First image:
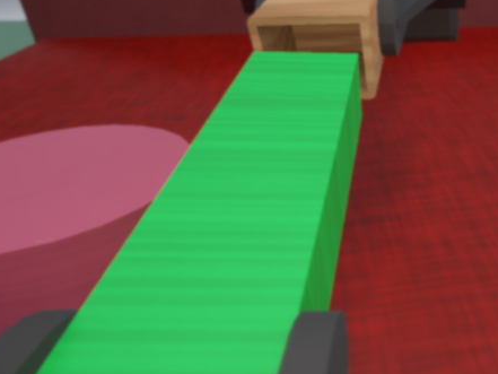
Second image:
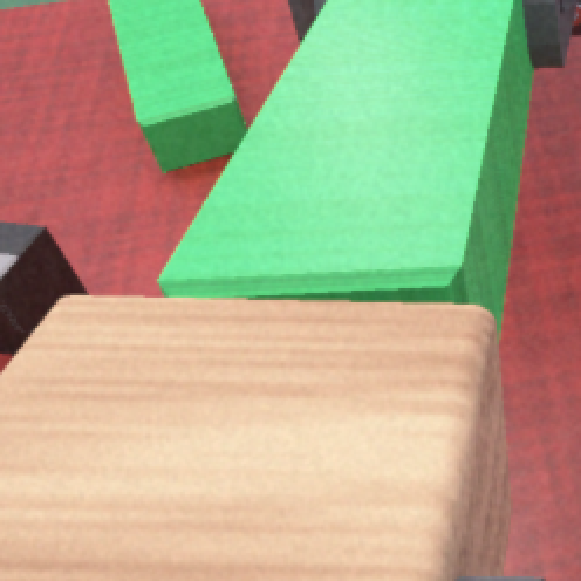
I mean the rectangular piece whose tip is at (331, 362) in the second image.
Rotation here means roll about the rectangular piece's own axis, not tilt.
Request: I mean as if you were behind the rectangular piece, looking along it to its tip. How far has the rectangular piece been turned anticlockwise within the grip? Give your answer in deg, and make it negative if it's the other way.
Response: 0
